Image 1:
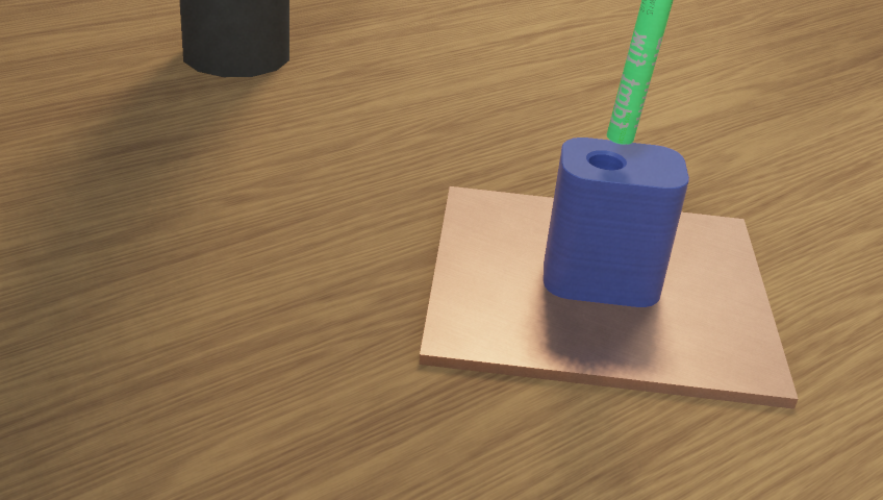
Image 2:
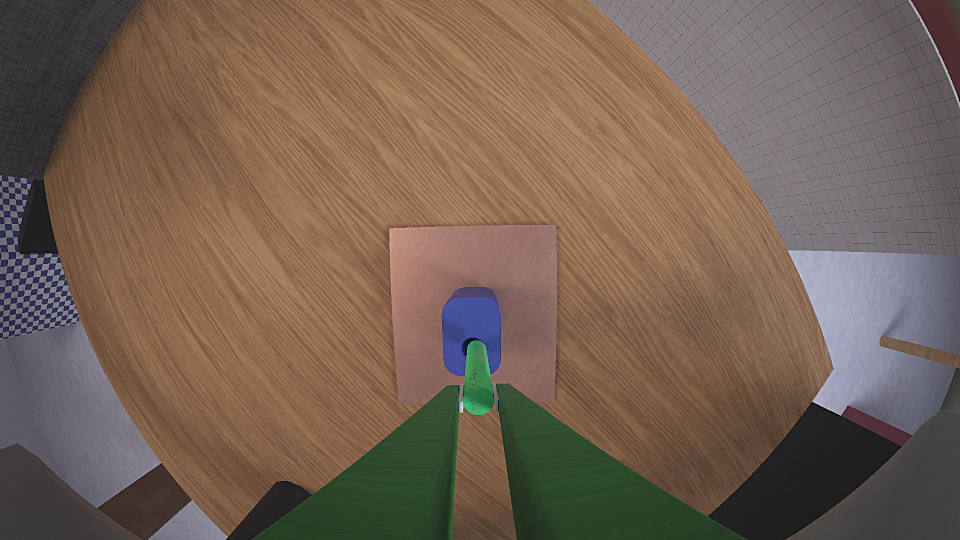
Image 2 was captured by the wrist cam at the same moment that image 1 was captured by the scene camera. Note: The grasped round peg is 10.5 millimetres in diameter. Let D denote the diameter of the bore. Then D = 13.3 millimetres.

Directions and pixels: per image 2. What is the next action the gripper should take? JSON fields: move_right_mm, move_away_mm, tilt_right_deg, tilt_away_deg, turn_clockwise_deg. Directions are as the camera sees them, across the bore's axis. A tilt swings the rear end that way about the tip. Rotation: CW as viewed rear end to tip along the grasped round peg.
{"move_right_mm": -2.3, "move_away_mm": 3.4, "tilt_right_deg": -1, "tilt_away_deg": 4, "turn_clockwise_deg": 0}
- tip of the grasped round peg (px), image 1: (620, 137)
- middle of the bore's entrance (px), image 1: (606, 160)
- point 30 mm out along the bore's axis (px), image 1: (619, 88)
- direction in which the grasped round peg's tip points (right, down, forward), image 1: [-0.13, 0.80, 0.58]
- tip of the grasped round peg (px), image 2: (476, 349)
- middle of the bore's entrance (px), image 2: (472, 349)
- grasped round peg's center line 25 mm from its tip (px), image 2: (477, 360)
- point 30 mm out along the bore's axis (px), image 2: (470, 365)
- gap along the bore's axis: 11.6 mm
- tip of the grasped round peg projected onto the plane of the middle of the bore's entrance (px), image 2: (477, 344)
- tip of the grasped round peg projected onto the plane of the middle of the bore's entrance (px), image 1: (614, 164)
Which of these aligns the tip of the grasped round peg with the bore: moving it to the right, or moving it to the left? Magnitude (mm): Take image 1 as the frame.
3.5 mm left
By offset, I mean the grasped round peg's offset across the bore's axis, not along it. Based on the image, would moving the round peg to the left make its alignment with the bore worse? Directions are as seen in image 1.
No
